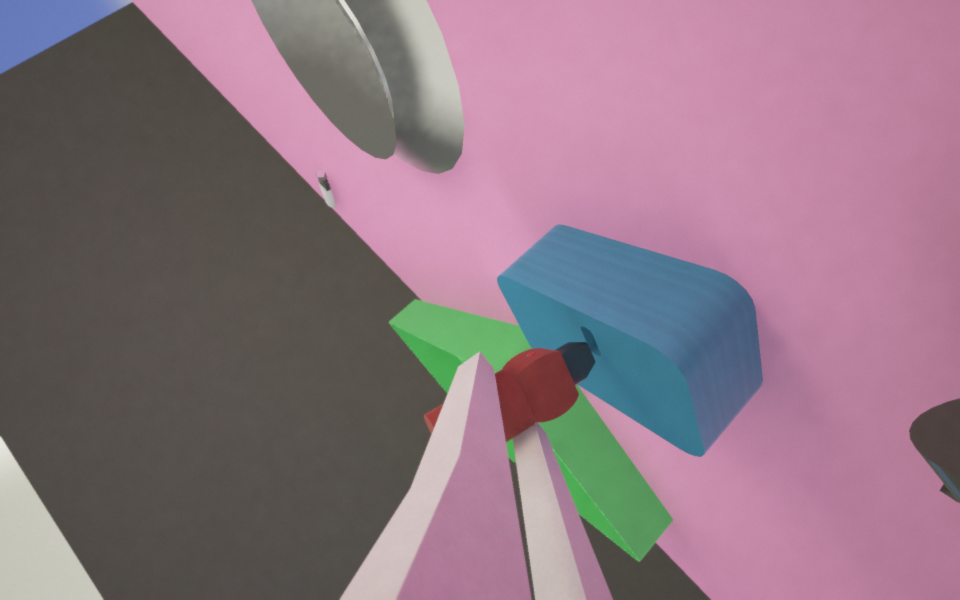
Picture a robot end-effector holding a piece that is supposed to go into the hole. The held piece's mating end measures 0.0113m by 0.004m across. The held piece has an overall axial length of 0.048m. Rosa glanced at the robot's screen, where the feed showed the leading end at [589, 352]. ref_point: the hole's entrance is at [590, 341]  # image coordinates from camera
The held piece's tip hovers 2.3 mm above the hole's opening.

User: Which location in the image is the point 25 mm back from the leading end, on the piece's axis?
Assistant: [515, 398]
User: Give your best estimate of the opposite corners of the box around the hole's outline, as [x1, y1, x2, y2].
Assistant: [580, 326, 600, 355]
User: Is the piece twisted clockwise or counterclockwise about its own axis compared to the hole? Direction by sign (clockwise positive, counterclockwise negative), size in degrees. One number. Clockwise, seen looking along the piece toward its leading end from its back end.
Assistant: -26
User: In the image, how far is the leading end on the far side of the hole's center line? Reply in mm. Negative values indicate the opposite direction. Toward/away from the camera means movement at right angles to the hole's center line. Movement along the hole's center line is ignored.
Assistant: 0.9
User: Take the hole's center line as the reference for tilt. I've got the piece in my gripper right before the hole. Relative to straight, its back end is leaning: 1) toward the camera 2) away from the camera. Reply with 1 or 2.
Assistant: 1
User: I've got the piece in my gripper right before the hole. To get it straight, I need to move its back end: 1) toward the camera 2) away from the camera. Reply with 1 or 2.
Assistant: 2
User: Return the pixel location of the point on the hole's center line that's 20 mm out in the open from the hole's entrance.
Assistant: [541, 391]
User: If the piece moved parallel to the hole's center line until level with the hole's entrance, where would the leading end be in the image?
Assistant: [595, 346]
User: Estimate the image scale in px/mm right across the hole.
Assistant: 3.7
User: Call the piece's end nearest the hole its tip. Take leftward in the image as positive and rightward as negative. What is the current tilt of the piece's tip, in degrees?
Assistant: -12°
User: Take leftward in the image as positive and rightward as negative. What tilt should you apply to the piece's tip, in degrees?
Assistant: 12°
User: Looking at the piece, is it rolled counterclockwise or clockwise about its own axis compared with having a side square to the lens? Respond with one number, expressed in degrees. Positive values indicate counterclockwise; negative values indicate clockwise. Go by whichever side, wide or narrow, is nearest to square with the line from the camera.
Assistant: -21
